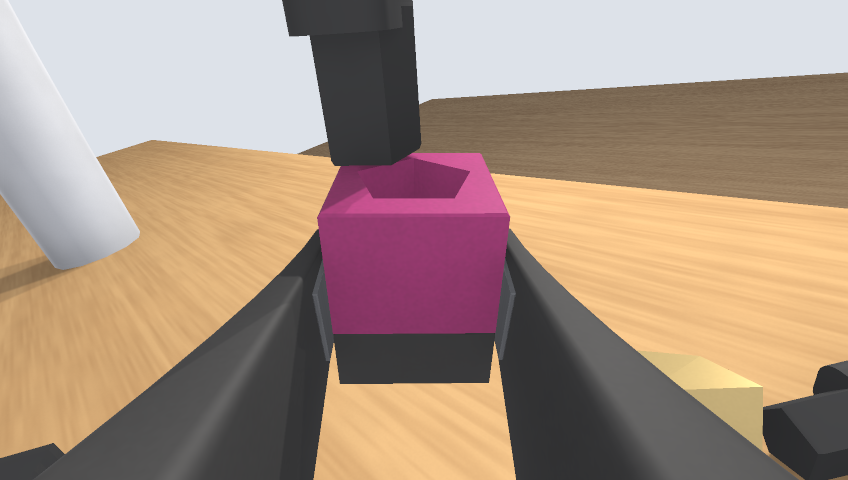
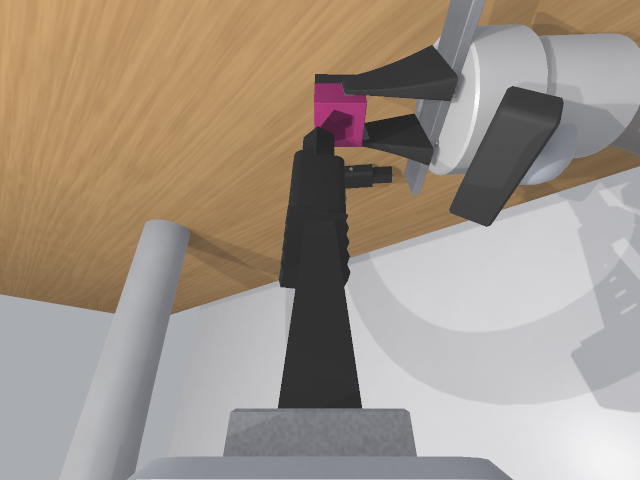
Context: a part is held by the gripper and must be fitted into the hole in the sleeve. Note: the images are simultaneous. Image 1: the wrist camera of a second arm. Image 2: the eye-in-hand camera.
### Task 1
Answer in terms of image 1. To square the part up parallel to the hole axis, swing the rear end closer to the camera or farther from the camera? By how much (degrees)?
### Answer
1 deg closer
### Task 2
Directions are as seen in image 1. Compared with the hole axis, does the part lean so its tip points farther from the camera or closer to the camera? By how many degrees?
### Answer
1 deg closer
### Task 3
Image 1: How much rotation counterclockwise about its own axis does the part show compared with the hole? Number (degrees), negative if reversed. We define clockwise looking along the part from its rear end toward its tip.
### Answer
-11
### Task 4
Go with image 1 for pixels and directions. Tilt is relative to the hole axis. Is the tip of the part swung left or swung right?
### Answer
It's swung right.
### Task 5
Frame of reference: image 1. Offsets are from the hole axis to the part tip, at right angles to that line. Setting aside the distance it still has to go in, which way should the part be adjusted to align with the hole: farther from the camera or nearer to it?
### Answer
Nearer
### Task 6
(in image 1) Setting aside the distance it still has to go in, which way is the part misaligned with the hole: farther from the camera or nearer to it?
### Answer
Farther
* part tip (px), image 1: (373, 153)
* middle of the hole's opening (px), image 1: (413, 178)
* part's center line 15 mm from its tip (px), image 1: (363, 69)
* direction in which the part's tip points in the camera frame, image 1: [0.06, 0.87, 0.48]
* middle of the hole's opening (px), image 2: (339, 126)
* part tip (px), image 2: (319, 139)
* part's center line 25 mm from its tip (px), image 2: (318, 168)
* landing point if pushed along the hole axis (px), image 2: (319, 138)
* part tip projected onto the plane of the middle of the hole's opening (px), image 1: (373, 157)
